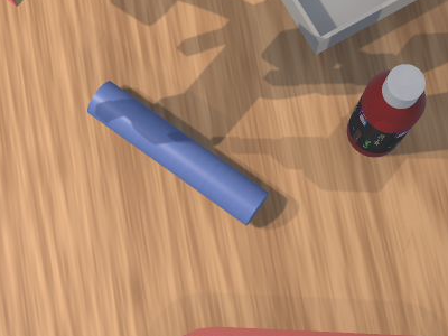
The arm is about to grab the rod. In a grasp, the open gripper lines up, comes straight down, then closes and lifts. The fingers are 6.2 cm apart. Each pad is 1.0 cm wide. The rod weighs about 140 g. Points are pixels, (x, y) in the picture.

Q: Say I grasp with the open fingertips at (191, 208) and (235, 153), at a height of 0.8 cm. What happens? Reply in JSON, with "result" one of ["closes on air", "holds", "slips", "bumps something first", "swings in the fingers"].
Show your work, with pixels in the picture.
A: Way in: clear.
The fingers overlap it by 2.7 cm from their tips.
Width at the pads: 3.4 cm
Once gripped, the pads press on it head-on.
Weight: about 140 g
Center of mass: (177, 152), 3.9 cm horizontally from the middle of where it's gripped
The pads can hold that.
Answer: {"result": "holds"}
